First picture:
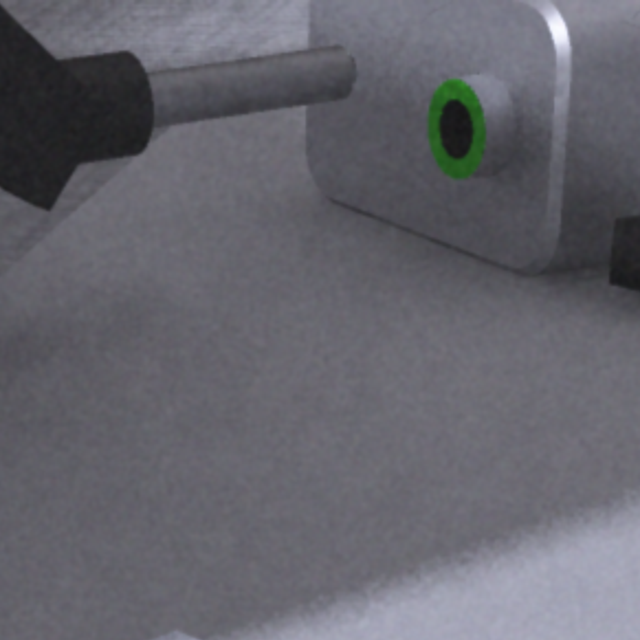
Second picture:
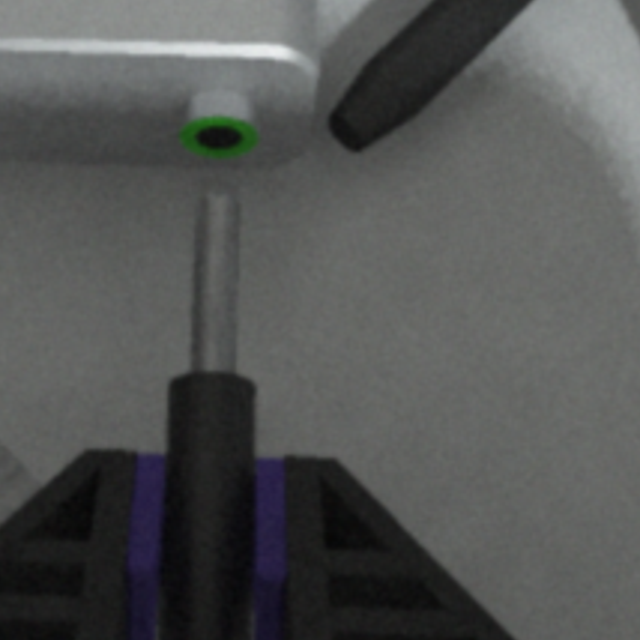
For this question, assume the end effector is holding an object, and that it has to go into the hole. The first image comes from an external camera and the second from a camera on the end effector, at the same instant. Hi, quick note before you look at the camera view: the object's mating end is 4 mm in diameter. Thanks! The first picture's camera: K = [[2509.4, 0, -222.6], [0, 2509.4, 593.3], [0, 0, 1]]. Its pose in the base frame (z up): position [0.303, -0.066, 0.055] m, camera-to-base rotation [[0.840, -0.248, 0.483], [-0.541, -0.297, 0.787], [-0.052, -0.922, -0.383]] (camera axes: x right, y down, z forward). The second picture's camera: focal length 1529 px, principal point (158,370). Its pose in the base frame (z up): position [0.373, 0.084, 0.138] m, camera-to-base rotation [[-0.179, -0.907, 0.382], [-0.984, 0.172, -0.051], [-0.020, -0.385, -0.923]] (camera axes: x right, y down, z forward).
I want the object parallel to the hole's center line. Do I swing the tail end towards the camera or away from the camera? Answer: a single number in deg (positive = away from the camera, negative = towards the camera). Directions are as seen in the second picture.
-1
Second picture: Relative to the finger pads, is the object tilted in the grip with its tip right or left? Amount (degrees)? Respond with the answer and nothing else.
0°
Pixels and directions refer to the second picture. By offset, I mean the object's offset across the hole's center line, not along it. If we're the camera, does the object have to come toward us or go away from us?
away from us
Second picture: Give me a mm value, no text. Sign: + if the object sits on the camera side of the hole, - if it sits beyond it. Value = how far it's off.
5.6
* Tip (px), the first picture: (346,71)
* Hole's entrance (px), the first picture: (456,129)
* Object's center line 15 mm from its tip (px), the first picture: (166,98)
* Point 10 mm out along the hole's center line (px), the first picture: (341,145)
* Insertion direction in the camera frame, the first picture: [0.94, -0.18, 0.30]
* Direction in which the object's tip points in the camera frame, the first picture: [0.94, -0.19, 0.29]
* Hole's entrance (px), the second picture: (219,137)
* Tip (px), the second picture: (218,200)
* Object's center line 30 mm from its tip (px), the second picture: (207,522)
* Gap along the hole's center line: 9.9 mm
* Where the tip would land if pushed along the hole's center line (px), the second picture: (221,105)
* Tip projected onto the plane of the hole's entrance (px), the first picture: (461,56)
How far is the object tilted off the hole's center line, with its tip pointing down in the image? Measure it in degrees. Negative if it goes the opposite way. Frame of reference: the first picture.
-1
